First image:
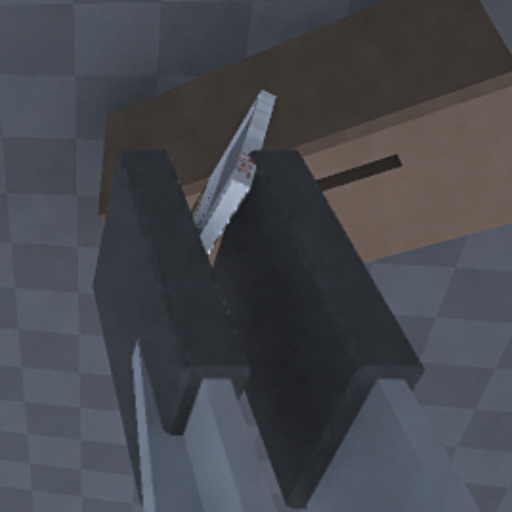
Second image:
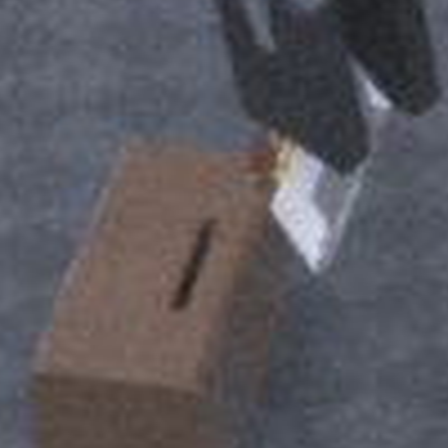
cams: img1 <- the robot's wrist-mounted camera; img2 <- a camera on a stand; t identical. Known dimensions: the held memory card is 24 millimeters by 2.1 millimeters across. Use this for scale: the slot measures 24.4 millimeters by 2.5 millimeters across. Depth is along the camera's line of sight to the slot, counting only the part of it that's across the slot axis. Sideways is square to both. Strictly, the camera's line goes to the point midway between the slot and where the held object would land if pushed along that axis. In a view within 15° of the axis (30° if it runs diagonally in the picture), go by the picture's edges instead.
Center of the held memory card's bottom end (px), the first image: (227, 162)
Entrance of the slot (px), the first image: (312, 187)
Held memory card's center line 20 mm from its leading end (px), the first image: (206, 221)
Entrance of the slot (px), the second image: (194, 264)
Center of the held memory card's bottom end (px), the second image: (285, 222)
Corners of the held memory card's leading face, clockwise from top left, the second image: (245, 173), (256, 173), (326, 271), (315, 272)
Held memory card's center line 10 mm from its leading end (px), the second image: (304, 172)
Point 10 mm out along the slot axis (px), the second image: (191, 211)
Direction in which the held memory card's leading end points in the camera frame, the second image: [-0.27, 0.71, 0.65]
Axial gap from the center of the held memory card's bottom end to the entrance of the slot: 3.9 mm
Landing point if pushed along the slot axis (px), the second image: (286, 242)
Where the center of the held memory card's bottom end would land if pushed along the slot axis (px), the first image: (226, 146)
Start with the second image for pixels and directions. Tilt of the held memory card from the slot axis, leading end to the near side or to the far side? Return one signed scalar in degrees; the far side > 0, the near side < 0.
1
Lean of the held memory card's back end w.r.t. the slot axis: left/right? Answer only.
Right
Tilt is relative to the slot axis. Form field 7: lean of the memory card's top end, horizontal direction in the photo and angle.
Right, 19°
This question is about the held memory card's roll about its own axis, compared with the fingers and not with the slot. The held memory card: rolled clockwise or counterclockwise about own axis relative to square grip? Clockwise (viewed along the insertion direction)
Clockwise
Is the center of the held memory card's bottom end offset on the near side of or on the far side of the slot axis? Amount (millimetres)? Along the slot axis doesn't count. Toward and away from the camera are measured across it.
Far side, 4.6 mm
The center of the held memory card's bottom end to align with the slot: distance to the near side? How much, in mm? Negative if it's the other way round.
4.6
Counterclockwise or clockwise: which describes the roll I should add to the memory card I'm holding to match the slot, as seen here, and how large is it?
Clockwise, 41°.
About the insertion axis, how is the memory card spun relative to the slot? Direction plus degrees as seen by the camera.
CCW 41°
